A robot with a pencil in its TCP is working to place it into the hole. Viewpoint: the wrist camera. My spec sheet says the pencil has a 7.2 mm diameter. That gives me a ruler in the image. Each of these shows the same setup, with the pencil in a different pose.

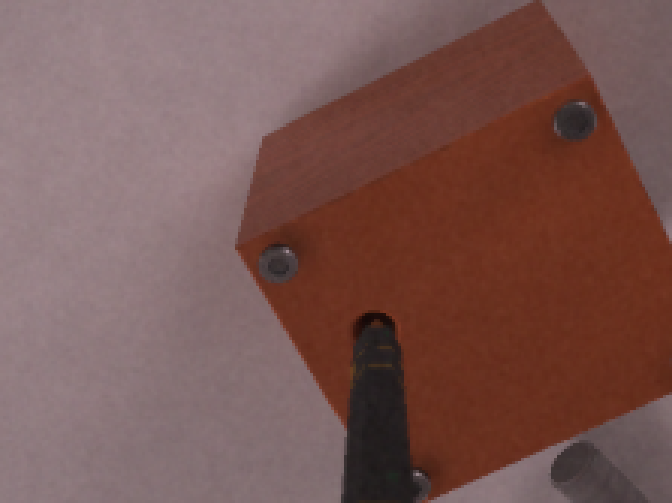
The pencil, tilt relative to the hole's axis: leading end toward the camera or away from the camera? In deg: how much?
15° away

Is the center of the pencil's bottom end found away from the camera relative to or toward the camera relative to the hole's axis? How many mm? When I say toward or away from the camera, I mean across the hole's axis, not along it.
7.1 mm toward
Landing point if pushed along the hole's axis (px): [376, 296]
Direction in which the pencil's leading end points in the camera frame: [-0.01, -0.04, 1.00]

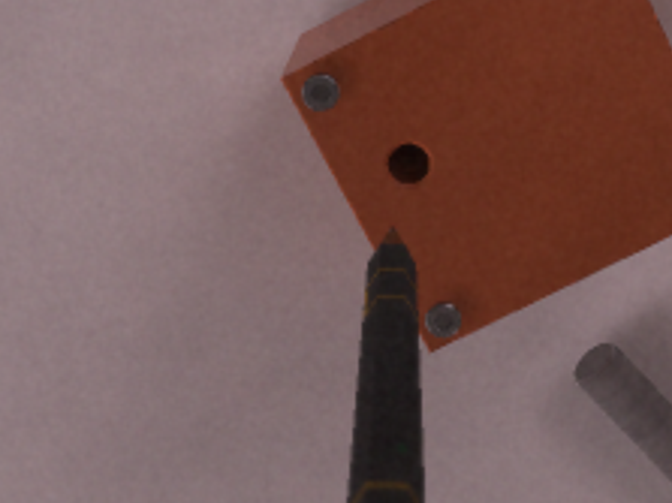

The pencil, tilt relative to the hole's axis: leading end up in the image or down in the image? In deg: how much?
0°

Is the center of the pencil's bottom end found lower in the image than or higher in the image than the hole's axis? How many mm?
3.6 mm lower
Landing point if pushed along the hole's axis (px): [390, 183]
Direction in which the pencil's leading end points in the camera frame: [0.02, -0.19, 0.98]

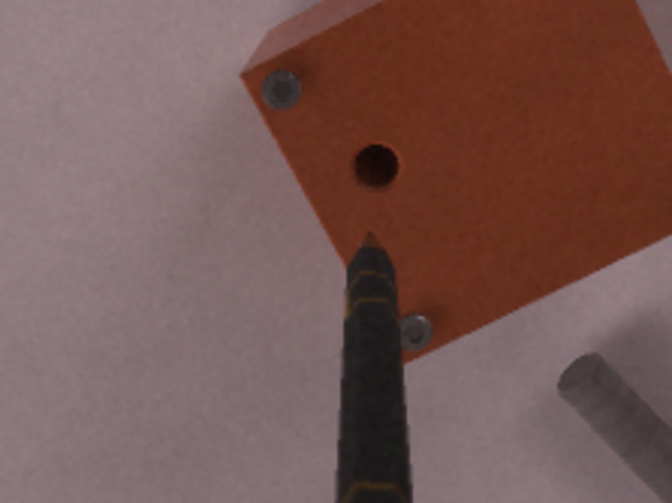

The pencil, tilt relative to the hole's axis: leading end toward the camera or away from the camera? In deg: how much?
1° away

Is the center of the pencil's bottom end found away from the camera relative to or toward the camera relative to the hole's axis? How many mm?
7.2 mm away
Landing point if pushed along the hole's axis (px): [371, 207]
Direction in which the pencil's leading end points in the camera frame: [-0.01, -0.18, 0.98]

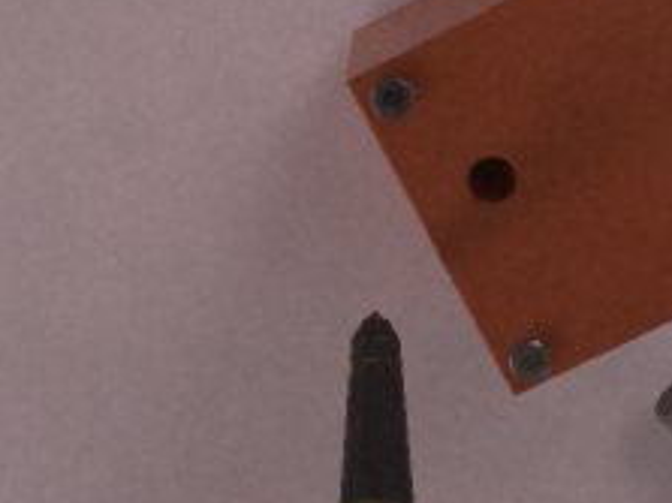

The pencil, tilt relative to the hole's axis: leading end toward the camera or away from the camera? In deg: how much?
8° away

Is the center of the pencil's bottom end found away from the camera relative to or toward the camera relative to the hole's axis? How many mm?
18.9 mm away
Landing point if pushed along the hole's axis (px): [375, 311]
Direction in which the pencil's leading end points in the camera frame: [-0.01, -0.05, 1.00]

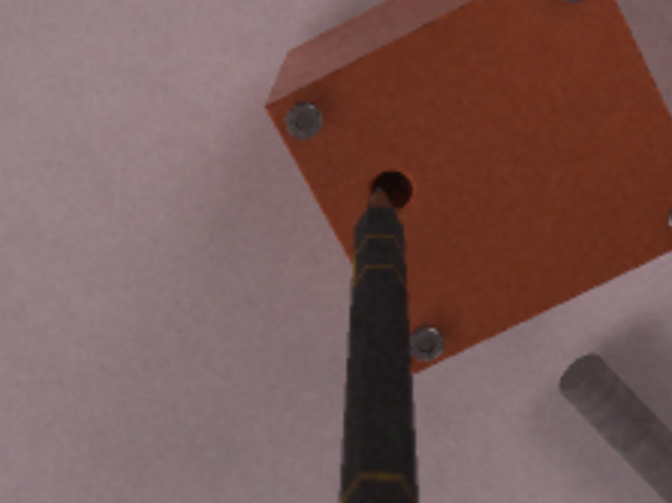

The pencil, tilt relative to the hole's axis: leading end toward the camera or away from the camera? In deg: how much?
2° toward

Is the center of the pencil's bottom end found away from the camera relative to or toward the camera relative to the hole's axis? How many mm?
9.5 mm toward
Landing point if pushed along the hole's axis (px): [379, 142]
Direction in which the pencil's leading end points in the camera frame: [0.00, -0.26, 0.97]

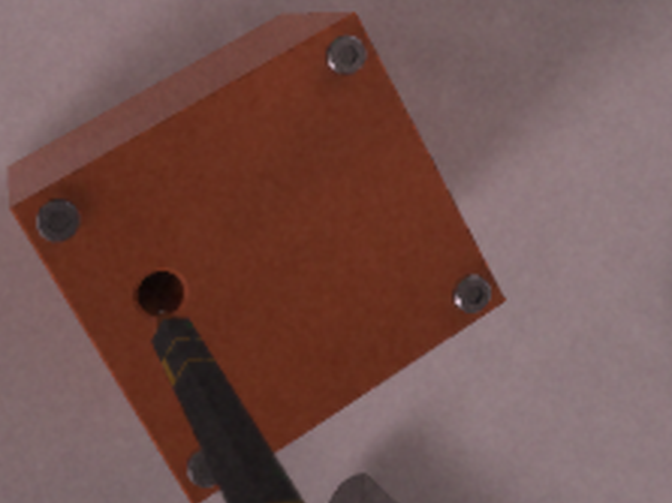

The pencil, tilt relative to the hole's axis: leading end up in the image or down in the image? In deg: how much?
0°

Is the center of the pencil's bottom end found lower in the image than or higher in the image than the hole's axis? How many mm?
0.7 mm lower
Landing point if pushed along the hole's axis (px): [154, 299]
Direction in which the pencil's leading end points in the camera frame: [-0.31, -0.06, 0.95]

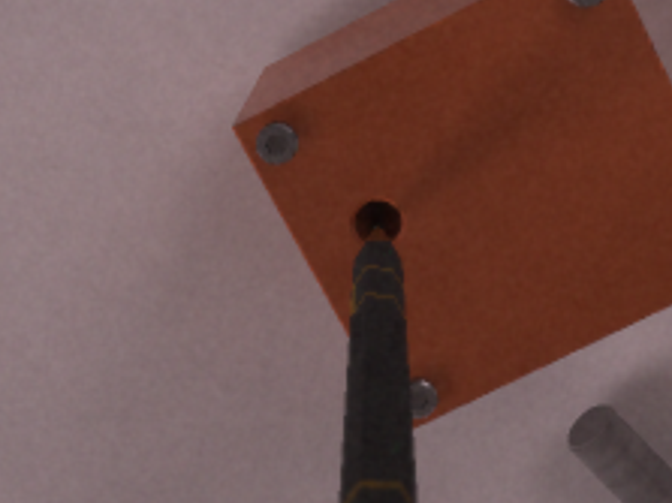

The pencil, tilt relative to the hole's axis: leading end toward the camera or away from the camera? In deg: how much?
0°

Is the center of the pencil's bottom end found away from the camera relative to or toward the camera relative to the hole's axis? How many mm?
0.0 mm
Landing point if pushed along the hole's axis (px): [378, 224]
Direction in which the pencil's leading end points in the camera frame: [0.00, -0.20, 0.98]
